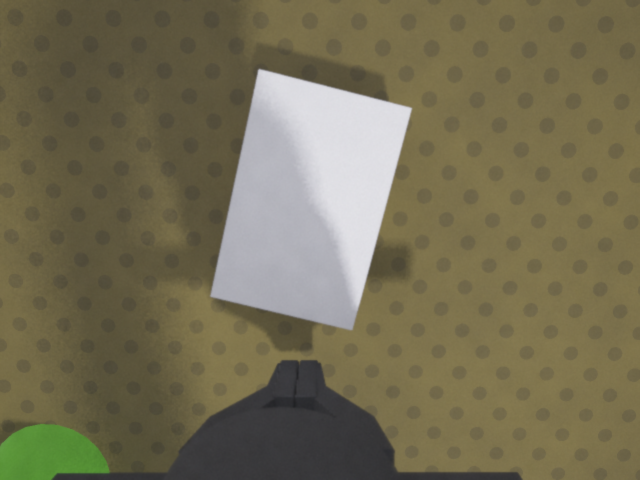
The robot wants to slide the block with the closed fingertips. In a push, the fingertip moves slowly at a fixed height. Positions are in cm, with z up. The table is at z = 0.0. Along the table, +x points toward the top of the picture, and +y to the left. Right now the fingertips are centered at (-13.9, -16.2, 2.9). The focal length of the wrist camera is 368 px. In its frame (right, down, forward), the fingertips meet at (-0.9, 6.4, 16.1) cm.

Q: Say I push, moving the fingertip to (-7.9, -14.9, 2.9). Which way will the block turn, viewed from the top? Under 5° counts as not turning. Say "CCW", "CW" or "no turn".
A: CW
